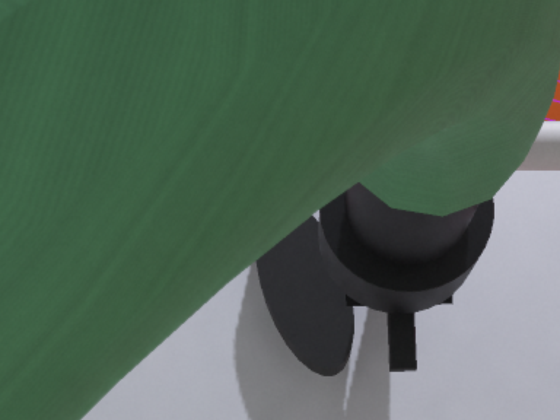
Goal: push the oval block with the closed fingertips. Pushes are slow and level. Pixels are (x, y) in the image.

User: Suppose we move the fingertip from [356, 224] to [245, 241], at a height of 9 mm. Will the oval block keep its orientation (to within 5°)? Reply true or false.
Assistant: false
